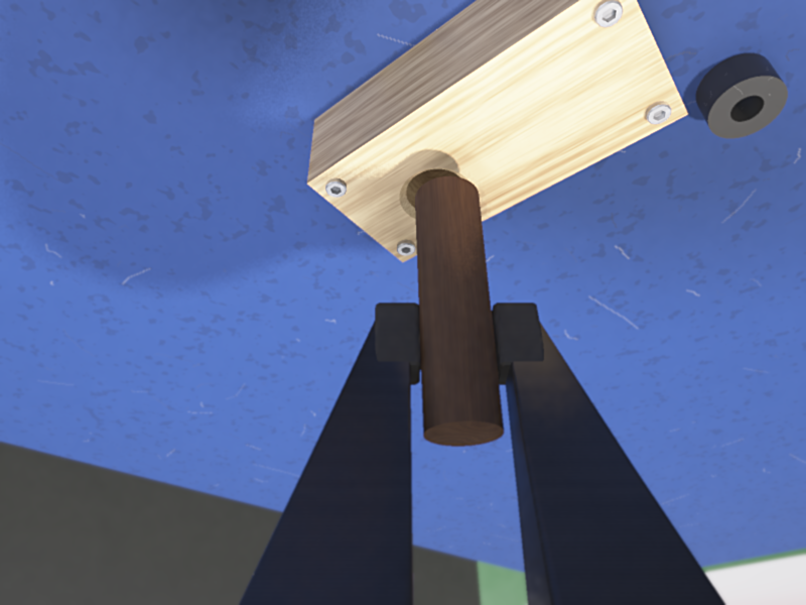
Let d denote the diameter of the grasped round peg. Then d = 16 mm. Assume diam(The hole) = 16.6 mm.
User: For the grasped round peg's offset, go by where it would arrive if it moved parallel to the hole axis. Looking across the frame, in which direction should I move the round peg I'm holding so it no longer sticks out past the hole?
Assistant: To the left.
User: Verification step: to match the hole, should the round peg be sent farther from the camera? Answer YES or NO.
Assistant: YES
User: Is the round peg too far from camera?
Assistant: No
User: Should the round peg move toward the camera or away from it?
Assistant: away
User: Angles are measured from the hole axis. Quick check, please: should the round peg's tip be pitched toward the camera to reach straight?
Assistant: No
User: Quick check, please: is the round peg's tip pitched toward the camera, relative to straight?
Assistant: Yes
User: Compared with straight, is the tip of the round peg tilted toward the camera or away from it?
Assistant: The tip is tilted 6° toward the camera.
